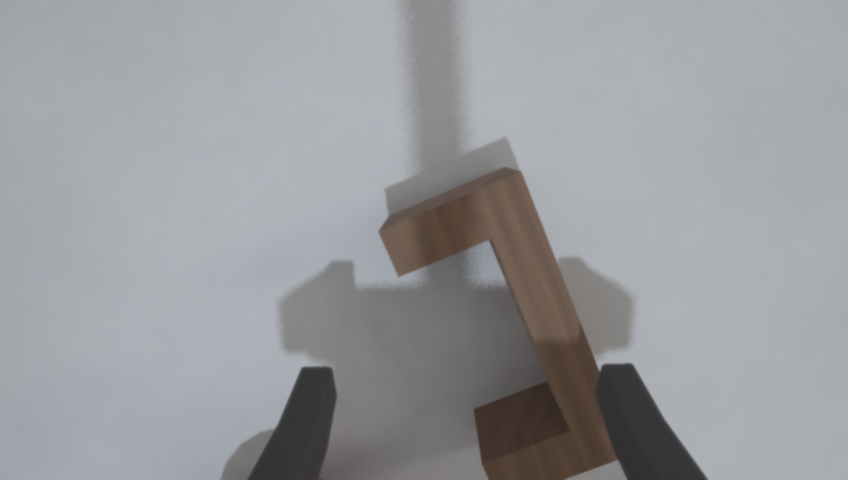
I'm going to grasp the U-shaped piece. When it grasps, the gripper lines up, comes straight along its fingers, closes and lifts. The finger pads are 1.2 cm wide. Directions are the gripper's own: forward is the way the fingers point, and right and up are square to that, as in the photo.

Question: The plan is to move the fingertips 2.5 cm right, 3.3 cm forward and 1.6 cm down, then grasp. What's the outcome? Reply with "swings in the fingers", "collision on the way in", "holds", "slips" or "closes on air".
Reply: holds

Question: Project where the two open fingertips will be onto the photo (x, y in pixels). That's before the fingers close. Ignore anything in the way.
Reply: (435, 332) and (642, 330)

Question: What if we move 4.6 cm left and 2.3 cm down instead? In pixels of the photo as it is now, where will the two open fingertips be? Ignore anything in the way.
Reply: (181, 438) and (416, 437)

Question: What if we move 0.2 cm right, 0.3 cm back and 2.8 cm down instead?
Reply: (351, 459) and (589, 457)
